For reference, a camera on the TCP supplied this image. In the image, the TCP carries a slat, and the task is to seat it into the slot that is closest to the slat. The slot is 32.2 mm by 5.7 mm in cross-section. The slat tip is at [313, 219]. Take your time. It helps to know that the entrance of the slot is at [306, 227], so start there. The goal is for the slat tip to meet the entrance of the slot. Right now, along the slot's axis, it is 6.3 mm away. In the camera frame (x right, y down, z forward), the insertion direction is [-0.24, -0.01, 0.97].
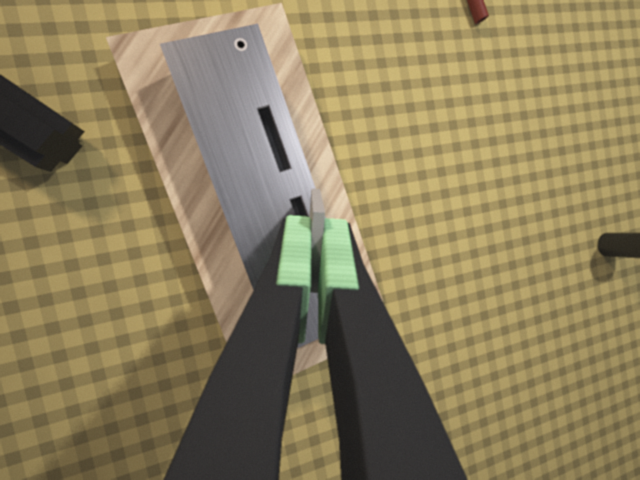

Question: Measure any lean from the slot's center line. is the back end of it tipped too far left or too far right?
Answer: left
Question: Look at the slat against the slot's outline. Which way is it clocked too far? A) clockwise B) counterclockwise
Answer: A
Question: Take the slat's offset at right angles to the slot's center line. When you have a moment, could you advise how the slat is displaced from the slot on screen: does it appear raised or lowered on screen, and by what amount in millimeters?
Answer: Raised, 3.9 mm
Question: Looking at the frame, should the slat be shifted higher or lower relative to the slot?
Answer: Lower
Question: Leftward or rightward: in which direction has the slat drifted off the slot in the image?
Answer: Rightward
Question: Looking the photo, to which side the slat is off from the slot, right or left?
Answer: Right
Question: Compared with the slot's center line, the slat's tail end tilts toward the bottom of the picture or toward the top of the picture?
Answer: down
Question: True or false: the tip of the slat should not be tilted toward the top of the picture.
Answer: True
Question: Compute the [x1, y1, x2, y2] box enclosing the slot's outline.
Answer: [290, 196, 321, 259]
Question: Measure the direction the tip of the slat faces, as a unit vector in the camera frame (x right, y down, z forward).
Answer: [-0.04, -0.32, 0.95]
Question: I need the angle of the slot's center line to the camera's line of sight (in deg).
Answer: 11
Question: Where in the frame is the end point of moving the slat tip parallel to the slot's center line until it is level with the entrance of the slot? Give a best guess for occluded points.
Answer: [310, 220]
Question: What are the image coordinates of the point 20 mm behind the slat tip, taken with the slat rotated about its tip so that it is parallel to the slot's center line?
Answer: [323, 217]
